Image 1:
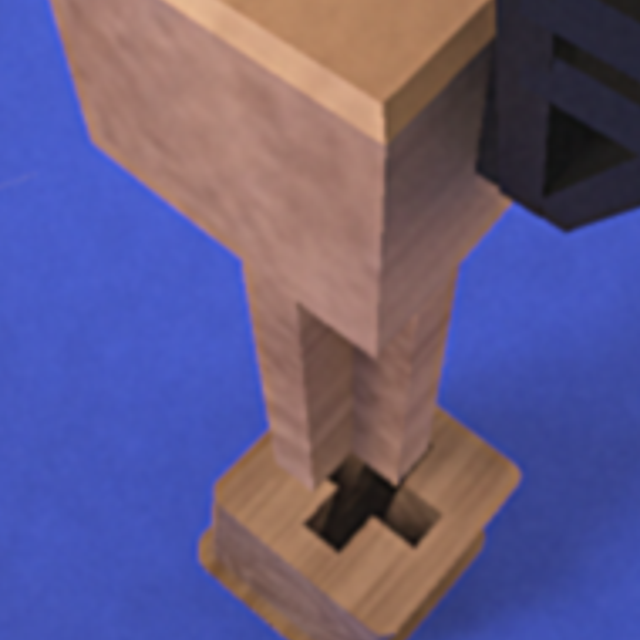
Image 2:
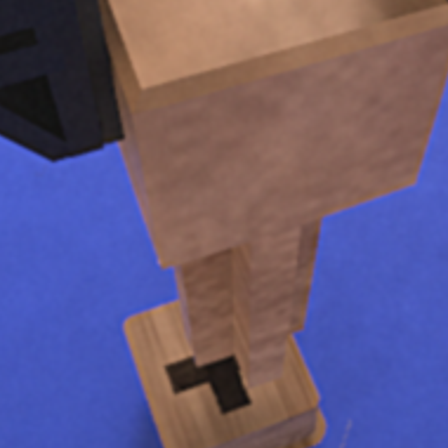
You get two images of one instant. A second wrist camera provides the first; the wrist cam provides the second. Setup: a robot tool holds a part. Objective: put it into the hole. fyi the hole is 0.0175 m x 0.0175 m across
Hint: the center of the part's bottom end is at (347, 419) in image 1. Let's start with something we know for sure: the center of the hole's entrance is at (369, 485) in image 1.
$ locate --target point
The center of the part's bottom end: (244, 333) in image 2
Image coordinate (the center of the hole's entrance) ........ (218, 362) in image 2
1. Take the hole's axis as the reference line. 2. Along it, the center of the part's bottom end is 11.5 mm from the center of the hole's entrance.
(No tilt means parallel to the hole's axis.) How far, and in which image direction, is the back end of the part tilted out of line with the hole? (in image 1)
6° to the left
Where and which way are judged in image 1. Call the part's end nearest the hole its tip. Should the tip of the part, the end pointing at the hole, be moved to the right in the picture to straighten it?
No
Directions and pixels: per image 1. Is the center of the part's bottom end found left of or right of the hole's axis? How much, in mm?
Left, 4.8 mm
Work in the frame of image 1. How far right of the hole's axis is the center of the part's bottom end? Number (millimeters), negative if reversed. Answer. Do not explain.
-4.8
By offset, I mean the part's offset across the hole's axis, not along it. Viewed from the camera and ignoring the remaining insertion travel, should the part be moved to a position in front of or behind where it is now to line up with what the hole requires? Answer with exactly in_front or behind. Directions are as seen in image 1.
in_front
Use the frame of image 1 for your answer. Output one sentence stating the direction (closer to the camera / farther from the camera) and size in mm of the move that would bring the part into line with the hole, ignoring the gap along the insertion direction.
Move it 2.3 mm closer to the camera.
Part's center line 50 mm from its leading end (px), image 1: (347, 142)
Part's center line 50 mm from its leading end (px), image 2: (245, 137)
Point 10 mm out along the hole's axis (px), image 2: (212, 346)
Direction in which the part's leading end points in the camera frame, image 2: [0.01, 0.67, 0.74]
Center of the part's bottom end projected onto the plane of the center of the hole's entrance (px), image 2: (249, 353)
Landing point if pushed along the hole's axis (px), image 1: (336, 454)
